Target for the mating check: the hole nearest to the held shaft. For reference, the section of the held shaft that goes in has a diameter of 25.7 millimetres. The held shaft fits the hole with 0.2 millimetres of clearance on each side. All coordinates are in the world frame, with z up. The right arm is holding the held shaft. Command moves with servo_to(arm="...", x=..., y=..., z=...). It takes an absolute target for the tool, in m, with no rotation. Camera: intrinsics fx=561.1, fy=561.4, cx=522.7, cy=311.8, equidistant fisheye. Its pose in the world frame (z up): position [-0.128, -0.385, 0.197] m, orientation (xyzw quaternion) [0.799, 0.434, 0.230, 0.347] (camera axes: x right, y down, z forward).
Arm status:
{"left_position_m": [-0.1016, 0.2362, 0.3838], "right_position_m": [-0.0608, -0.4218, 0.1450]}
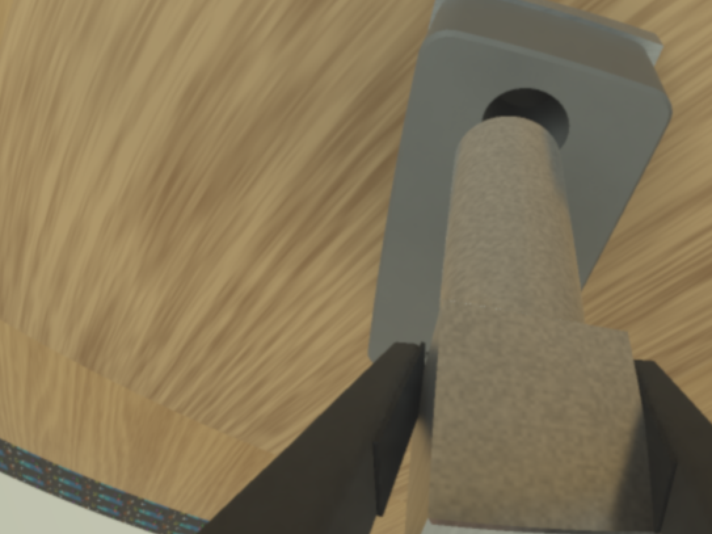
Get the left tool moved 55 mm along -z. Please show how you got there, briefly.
Now at [-0.1016, 0.2362, 0.3838]
Move by [0.0000, 0.0000, -0.0550]
x: -0.1016 + 0.0000 = -0.1016
y: 0.2362 + 0.0000 = 0.2362
z: 0.3838 - 0.0550 = 0.3288
So: servo_to(arm="left", x=-0.1016, y=0.2362, z=0.3288)
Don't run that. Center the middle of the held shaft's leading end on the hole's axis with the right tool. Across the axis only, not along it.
servo_to(arm="right", x=-0.0521, y=-0.4223, z=0.1455)
